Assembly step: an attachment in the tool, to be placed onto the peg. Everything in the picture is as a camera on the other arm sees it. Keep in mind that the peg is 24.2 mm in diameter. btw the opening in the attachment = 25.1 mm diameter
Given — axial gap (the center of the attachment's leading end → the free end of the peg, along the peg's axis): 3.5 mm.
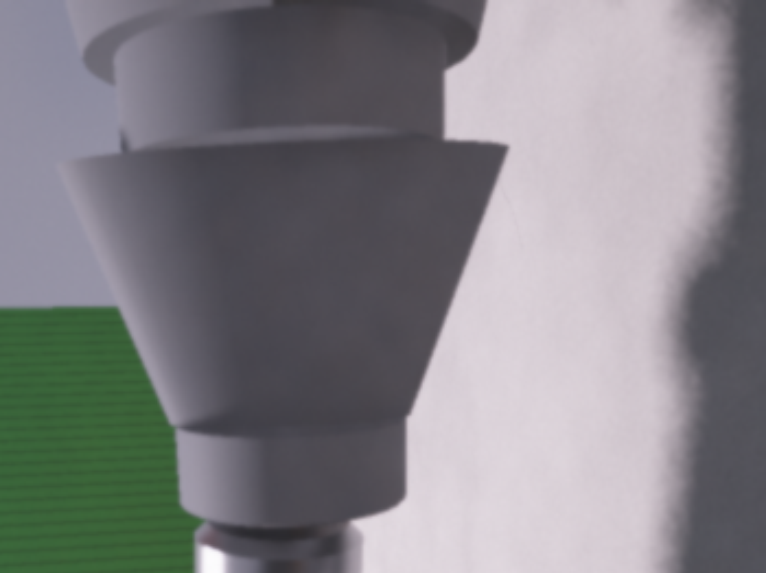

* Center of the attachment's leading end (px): (293, 496)
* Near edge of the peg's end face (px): (278, 540)
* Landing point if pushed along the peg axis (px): (292, 520)
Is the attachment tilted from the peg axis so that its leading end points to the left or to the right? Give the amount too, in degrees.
Right, 3 degrees
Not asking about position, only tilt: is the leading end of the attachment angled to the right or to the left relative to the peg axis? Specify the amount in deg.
Right, 3 degrees
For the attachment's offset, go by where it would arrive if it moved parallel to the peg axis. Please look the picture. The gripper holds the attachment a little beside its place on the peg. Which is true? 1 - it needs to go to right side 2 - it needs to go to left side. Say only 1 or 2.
2
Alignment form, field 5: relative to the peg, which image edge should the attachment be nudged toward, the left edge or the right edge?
Left edge
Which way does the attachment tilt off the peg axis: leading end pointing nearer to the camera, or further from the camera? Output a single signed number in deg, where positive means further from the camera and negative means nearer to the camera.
0
